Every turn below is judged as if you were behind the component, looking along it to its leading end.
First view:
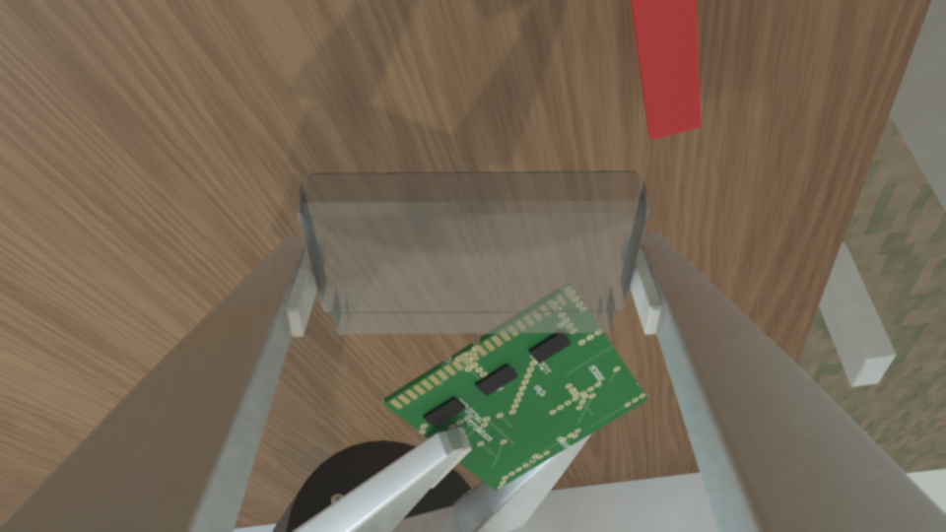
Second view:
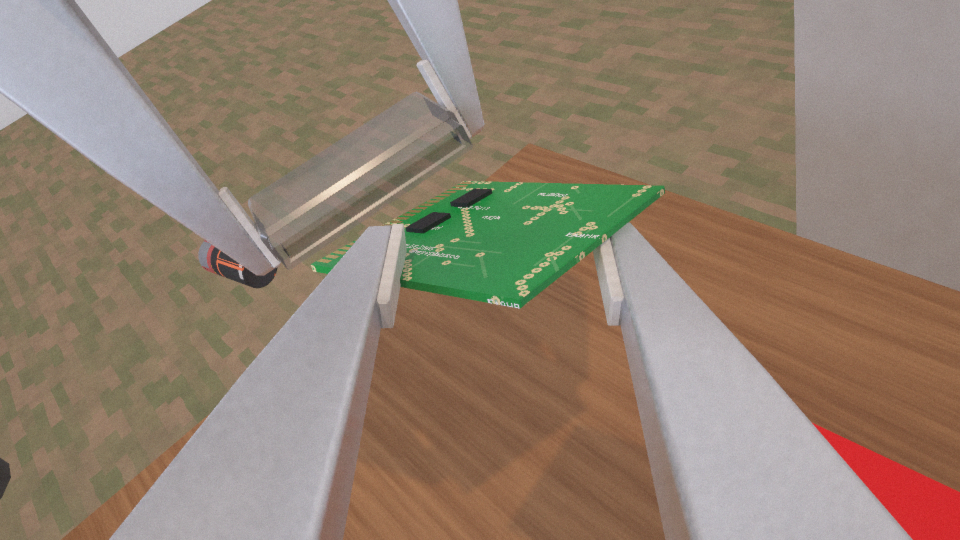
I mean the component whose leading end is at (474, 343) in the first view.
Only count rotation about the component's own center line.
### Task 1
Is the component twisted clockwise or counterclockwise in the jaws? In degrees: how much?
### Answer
counterclockwise, 17°
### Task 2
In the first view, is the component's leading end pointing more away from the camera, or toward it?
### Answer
toward
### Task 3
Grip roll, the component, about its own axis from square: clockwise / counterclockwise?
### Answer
counterclockwise
